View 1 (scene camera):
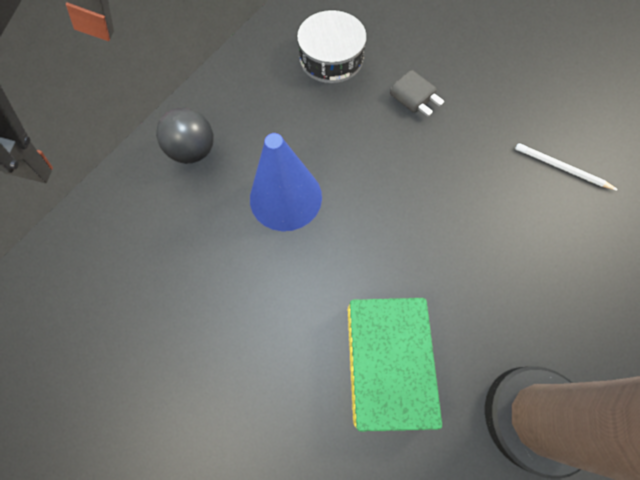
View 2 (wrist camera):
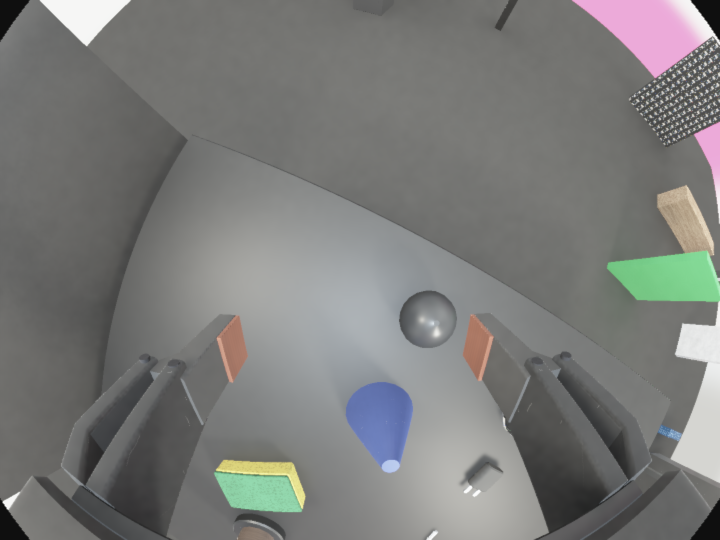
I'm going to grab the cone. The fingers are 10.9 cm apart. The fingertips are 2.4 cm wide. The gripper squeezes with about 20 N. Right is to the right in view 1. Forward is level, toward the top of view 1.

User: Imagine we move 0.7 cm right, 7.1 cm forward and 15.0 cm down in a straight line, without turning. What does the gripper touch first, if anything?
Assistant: Nothing
